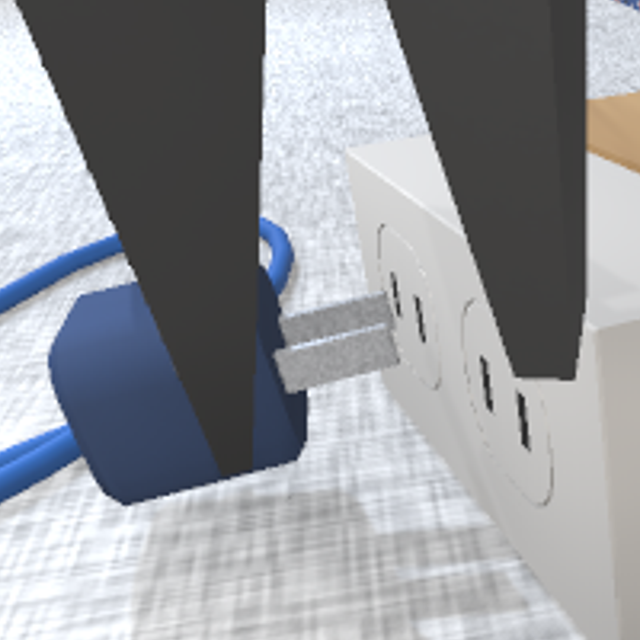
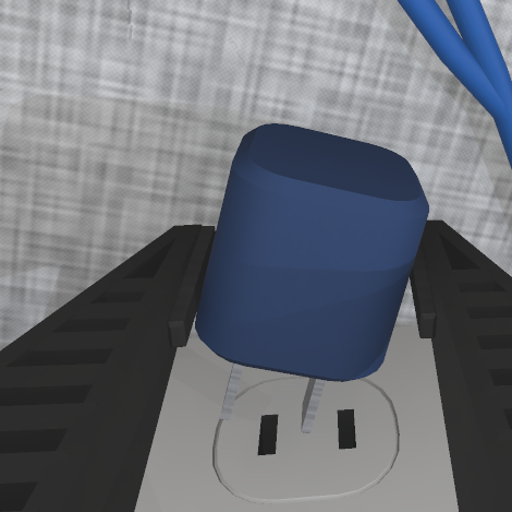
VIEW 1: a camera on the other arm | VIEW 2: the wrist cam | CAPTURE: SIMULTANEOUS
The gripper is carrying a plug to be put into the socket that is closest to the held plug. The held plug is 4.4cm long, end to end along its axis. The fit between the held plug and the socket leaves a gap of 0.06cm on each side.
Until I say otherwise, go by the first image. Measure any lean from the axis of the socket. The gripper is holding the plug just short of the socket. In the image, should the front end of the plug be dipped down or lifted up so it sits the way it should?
down

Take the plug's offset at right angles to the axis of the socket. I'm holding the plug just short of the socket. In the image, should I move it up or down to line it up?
up

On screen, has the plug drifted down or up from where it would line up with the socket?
Down

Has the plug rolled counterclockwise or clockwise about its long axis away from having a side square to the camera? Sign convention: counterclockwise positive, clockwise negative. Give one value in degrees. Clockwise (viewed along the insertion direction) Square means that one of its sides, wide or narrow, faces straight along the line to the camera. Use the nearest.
-23

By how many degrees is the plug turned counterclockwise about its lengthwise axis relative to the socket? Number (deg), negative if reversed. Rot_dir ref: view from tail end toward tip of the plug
-2

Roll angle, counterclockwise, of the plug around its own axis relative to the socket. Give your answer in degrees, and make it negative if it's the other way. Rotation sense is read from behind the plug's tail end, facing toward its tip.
-2

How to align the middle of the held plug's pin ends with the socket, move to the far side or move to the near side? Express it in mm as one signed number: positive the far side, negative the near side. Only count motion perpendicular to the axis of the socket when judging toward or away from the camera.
6.0

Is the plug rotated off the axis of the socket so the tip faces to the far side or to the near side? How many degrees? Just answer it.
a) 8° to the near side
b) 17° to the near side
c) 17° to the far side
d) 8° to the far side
b

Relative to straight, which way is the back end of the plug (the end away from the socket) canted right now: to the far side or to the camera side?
Far side

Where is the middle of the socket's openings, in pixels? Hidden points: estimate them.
[407, 306]

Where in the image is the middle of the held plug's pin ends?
[392, 326]

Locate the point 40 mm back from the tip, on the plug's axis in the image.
[122, 395]

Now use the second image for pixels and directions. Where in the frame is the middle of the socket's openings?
[307, 431]

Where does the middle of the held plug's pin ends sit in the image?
[266, 413]

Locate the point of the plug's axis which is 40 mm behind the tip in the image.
[328, 184]

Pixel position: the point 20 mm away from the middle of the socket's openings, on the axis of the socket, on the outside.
[305, 333]

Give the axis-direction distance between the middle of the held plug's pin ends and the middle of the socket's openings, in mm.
4.3 mm

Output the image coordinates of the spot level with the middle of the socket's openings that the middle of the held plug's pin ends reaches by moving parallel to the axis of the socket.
[268, 433]

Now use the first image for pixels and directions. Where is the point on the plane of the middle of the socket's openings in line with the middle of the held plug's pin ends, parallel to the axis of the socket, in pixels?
[420, 319]
